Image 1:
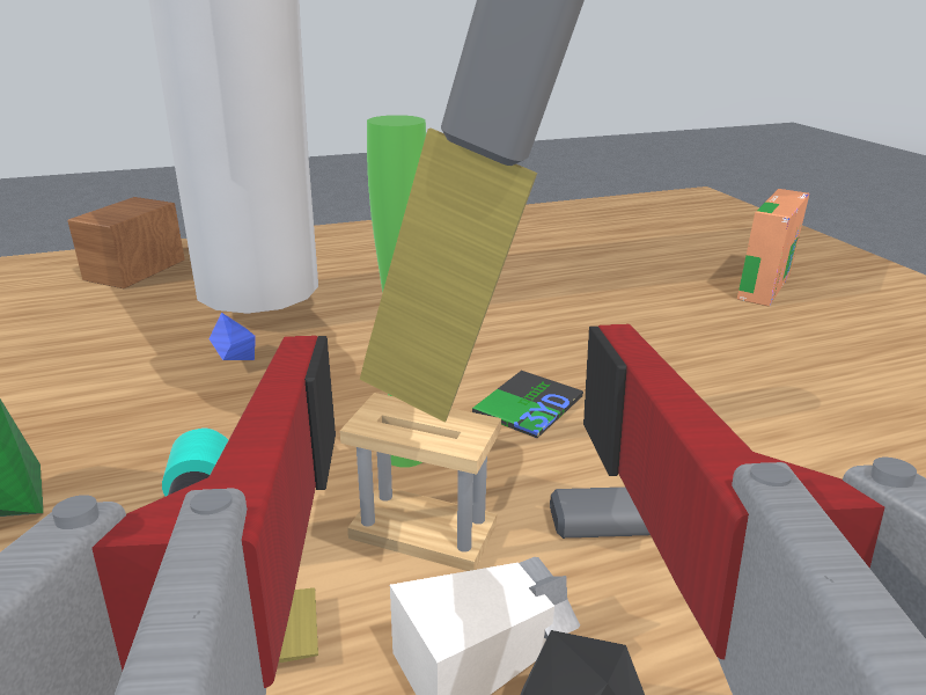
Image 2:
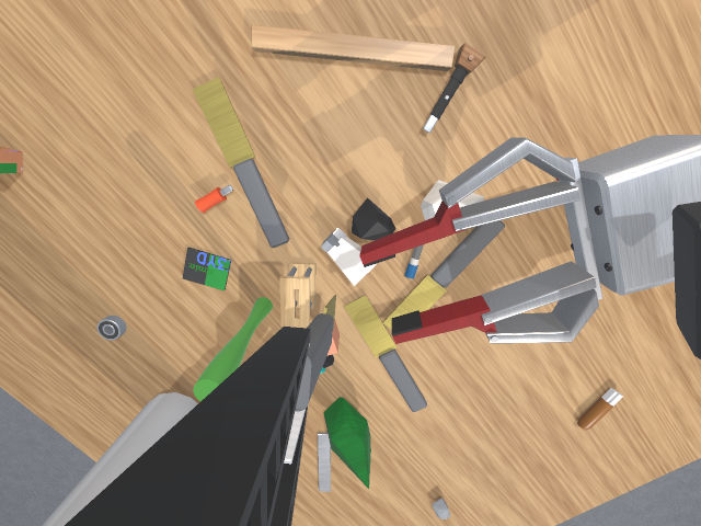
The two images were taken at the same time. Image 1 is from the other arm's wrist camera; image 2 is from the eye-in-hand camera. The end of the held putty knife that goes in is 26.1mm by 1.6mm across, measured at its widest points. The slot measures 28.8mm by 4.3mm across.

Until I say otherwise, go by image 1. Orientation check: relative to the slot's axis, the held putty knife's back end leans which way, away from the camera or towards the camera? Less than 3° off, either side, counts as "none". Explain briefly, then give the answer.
If it were straight, the held putty knife would be seen about 59° from end-on
It's seen about 55° from end-on
Its back end leans 59 - 55 = 4° towards the camera, so its leading end points away from the camera
So: Towards

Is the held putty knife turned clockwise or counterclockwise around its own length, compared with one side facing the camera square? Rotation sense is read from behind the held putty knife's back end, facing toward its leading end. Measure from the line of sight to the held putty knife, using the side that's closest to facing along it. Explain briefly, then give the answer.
Across its leading end, its midline runs from [360, 378] to [445, 421]
Square to the camera, that would run from [355, 385] to [449, 414]
So it's rolled about 16° clockwise
So: Clockwise

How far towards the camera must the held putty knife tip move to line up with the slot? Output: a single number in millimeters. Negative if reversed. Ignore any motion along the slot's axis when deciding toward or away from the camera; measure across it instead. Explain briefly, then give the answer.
Image 1: leading end at [402, 399], slot at [418, 426]
Image 2: leading end at [334, 311], slot at [296, 304]
Let g be the gap along the axis, d the offset away from image 1's camera, and s the offset to the right in image 1
s ≈ -4.5 mm
In image 1 it looks 7.2 mm out along the axis: 0.83 g + 0.55 d + 0.01 s = 7.2
In image 2 it looks 29.5 mm across the axis (right is positive): -0.7 d - 0.71 s = 29.5
Solving: g = 33.6 mm, d = -37.6 mm
So: -37.6
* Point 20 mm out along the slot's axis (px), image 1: [417, 374]
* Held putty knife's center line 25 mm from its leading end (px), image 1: [427, 321]
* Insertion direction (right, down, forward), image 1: [-0.01, 0.88, 0.48]
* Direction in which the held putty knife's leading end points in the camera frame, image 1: [-0.29, 0.81, 0.51]
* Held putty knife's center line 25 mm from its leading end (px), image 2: [331, 316]
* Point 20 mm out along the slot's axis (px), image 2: [292, 314]
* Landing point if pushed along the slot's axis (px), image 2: [337, 294]
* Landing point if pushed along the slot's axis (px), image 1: [405, 499]

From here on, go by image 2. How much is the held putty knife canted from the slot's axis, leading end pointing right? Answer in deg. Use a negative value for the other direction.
+6

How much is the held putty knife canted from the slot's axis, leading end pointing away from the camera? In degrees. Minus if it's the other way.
+16

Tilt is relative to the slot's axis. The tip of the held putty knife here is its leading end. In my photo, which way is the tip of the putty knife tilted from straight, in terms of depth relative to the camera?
Away from the camera
